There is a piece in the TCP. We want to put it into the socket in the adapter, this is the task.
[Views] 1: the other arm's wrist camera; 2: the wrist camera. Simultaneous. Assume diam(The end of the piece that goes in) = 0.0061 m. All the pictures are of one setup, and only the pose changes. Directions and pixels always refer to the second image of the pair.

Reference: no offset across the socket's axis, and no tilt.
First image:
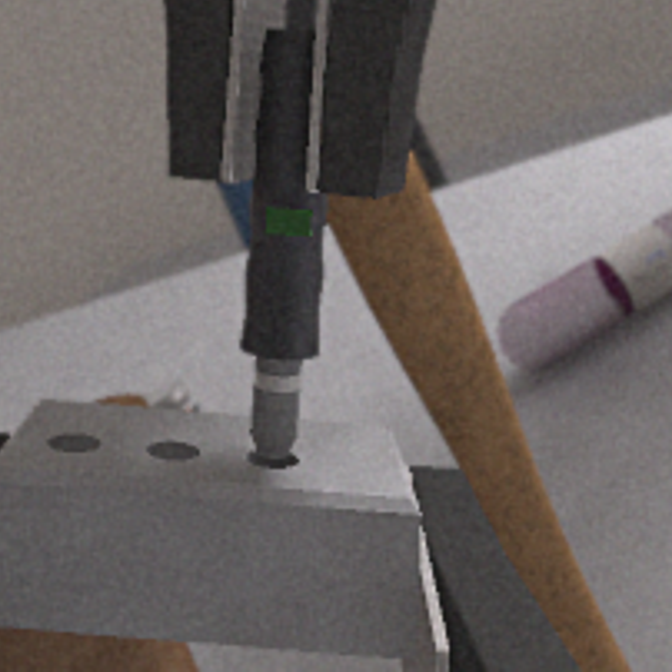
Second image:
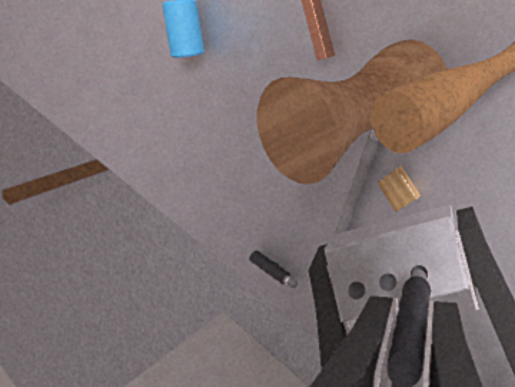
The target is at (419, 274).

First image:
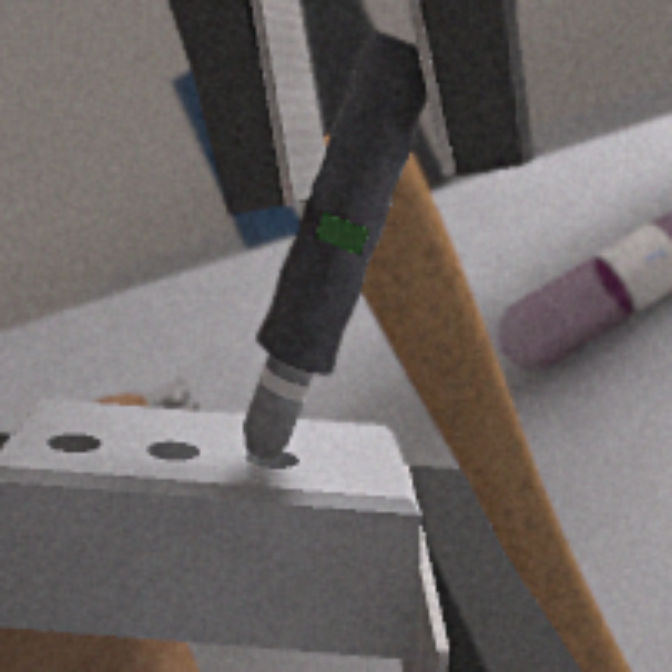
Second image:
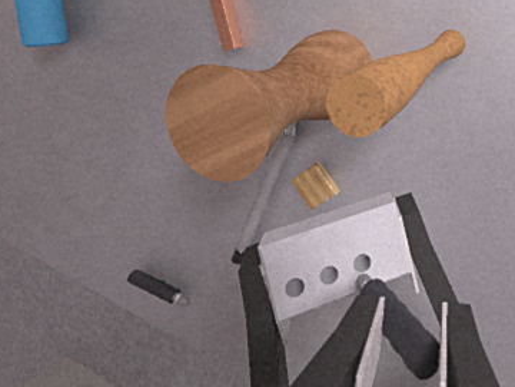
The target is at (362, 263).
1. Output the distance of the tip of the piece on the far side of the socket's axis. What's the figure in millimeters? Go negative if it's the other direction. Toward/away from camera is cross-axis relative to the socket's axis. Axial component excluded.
5
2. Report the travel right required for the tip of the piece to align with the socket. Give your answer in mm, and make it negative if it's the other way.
1
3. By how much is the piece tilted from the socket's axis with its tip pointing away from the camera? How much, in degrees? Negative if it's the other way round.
-2
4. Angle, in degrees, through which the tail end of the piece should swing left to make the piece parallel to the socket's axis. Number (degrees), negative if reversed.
17
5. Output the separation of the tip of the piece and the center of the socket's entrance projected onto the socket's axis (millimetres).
2 mm

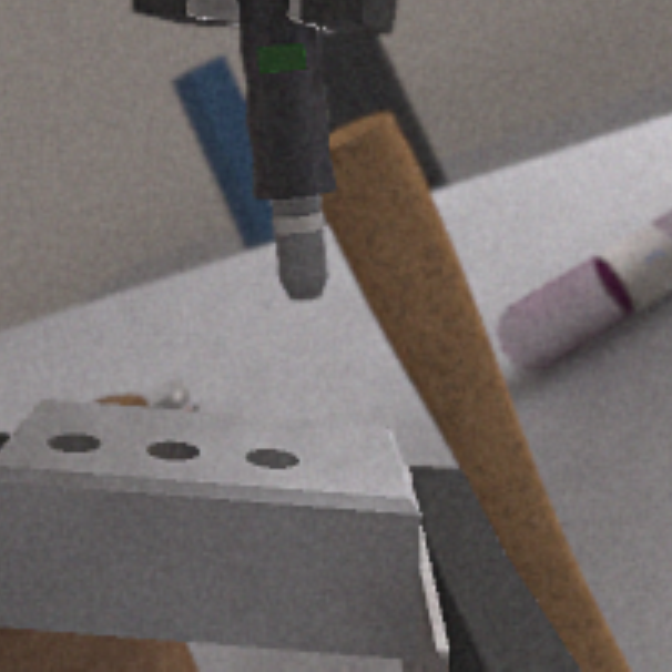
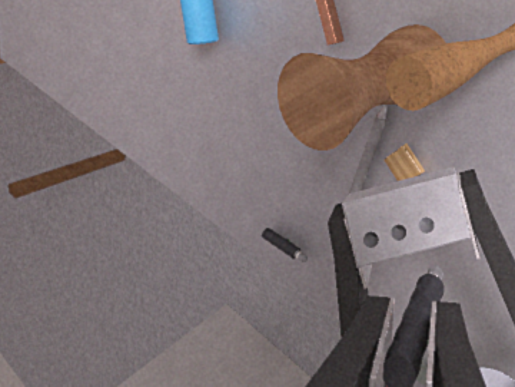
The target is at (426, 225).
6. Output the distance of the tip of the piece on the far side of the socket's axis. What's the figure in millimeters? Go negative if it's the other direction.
9
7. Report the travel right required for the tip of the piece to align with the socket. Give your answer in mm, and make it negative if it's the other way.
-6
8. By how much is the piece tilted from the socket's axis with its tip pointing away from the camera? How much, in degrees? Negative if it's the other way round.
-4
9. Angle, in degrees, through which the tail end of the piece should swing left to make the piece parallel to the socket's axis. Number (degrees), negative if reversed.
-9
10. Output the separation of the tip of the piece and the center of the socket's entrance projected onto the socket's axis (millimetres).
21 mm

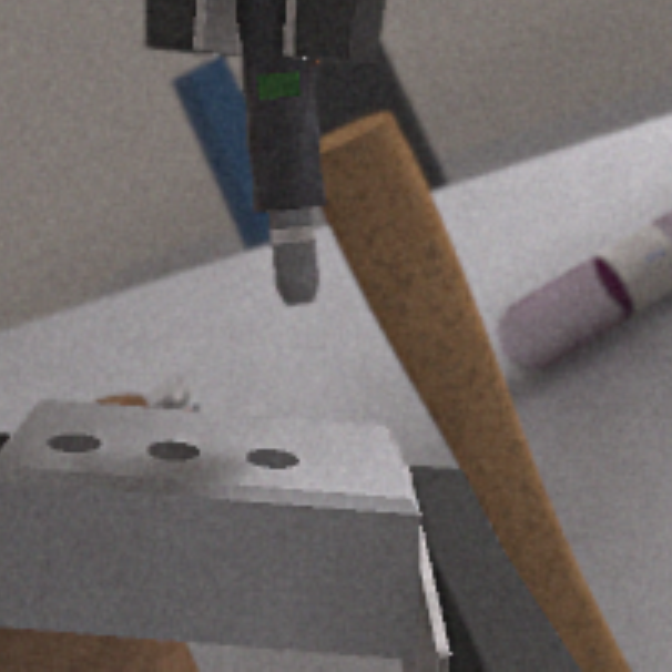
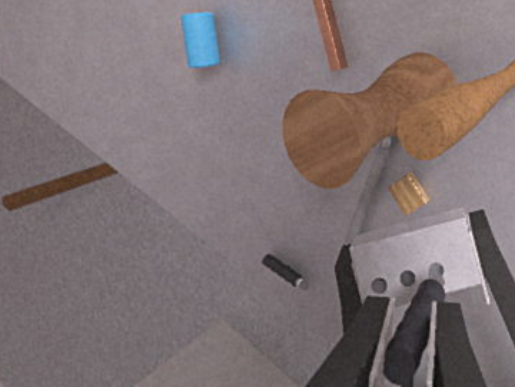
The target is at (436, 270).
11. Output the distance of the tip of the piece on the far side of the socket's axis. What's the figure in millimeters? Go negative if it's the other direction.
-5
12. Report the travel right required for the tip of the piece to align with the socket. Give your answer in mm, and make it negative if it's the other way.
-1
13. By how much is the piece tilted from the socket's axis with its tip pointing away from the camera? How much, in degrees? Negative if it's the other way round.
1
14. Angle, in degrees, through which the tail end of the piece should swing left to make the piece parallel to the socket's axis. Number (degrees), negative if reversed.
-10
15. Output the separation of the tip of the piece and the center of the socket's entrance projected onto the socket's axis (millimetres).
18 mm
